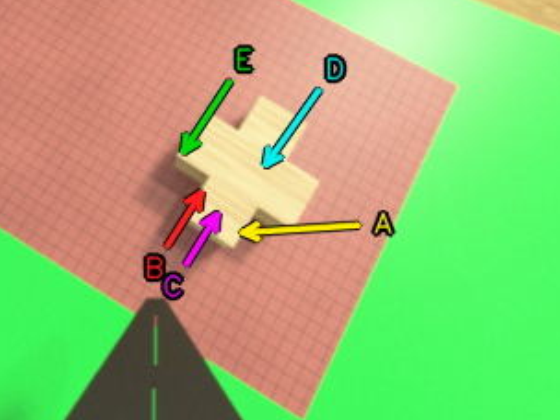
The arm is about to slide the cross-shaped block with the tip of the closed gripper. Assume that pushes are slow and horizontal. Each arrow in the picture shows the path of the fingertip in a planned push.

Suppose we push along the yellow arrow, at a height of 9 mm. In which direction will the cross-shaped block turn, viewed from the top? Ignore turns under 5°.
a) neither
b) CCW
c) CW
c
